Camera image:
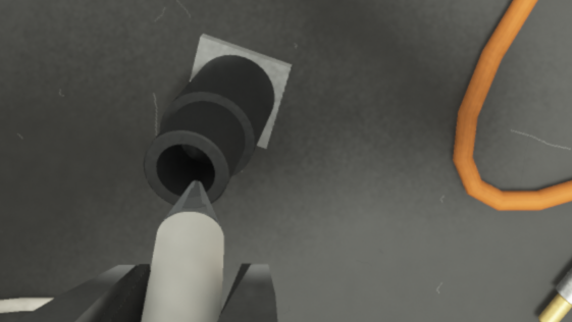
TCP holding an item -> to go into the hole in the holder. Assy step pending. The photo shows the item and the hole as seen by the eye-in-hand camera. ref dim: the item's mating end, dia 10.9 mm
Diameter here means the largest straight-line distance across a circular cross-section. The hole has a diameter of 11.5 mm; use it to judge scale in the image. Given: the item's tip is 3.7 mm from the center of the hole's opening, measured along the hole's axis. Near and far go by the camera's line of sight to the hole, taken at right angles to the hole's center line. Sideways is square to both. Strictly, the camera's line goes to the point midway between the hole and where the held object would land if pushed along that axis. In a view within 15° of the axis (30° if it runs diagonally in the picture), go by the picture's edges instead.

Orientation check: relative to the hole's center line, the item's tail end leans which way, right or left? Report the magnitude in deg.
Right, 11°
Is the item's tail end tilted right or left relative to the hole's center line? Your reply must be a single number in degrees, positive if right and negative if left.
11
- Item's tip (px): [196, 185]
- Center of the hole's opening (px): [185, 171]
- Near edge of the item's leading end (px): [199, 181]
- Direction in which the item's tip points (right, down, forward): [-0.18, -0.54, 0.82]
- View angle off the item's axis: 29°
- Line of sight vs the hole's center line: 27°
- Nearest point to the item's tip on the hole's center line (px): [181, 178]
